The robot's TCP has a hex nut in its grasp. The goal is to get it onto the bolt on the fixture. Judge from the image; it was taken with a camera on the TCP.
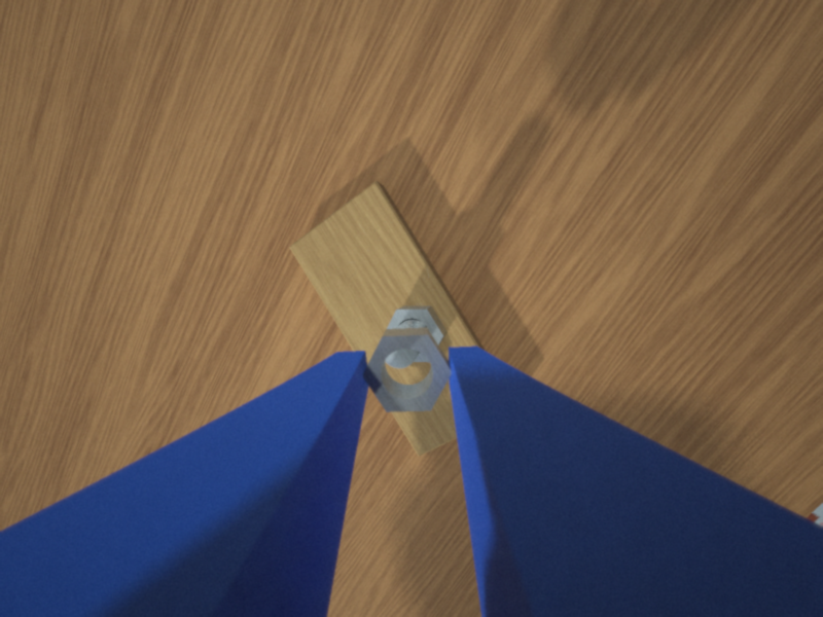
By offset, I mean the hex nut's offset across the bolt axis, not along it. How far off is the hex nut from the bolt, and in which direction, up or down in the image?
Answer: 0.9 mm down

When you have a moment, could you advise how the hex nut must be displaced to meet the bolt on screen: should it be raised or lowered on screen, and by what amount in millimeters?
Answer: Raised, 0.9 mm

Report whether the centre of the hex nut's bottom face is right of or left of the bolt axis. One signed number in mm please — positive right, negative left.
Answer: 5.1

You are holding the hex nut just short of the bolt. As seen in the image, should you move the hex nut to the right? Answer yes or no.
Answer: No

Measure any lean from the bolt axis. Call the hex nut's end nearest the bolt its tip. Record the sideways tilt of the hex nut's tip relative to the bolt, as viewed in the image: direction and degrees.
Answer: Left, 11°

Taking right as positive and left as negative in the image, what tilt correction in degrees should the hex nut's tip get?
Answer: 11°

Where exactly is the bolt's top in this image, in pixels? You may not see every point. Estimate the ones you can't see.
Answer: (397, 350)

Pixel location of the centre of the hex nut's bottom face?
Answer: (408, 362)

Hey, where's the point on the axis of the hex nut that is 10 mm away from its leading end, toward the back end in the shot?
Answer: (406, 373)

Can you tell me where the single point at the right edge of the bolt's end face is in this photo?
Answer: (416, 351)

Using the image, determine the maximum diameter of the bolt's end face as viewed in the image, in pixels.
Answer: 38

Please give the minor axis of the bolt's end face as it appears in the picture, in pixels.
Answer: 36

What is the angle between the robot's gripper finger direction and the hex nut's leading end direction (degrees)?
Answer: 11

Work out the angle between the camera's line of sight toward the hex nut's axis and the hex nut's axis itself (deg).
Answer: 16

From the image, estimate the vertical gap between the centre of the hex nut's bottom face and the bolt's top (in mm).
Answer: 8.2

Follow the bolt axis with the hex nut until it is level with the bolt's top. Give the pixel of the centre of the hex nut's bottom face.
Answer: (414, 354)
